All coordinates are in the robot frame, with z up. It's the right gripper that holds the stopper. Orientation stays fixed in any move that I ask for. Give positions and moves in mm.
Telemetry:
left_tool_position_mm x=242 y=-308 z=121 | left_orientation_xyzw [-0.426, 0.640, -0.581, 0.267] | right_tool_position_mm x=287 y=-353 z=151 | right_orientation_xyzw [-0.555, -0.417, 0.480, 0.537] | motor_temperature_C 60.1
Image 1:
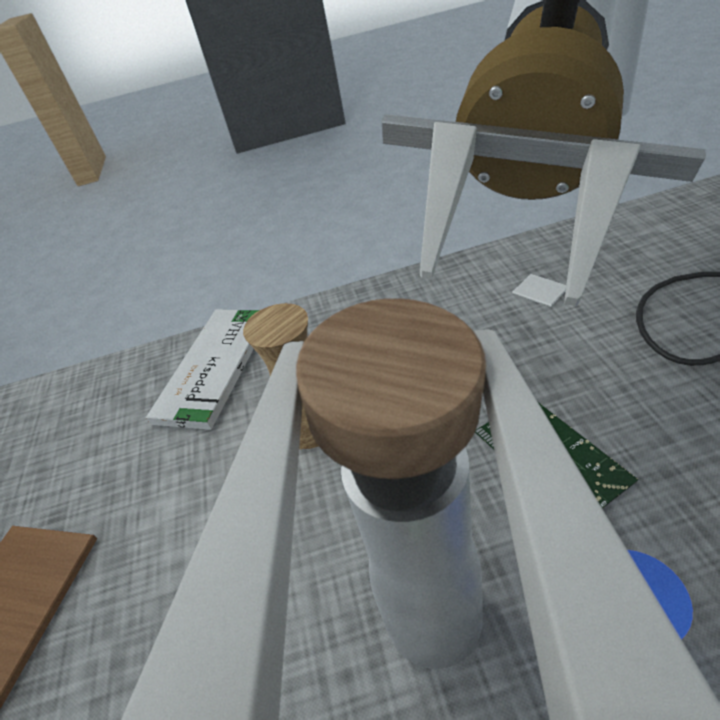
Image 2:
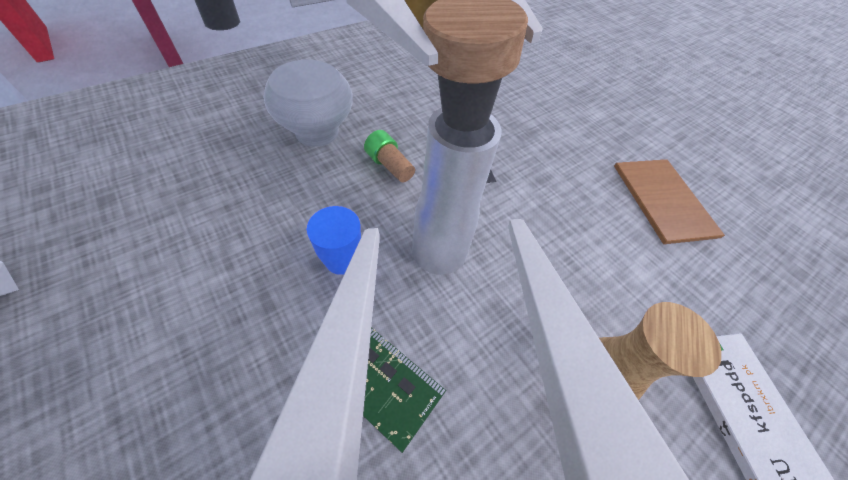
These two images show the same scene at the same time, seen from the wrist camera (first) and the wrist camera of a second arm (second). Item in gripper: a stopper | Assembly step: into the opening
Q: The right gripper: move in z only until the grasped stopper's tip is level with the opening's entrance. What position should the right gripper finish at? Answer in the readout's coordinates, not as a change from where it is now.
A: x=287 y=-353 z=149
